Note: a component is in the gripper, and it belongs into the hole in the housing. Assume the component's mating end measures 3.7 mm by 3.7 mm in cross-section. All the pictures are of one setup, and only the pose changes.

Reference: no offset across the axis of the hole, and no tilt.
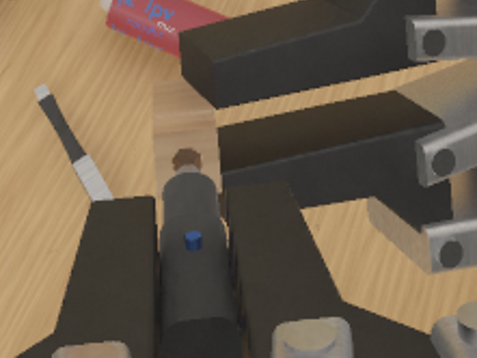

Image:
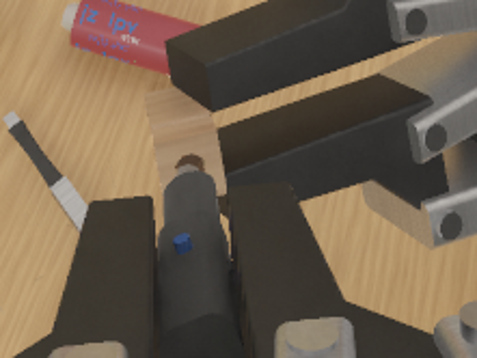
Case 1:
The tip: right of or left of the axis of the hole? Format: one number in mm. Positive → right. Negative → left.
-0.7
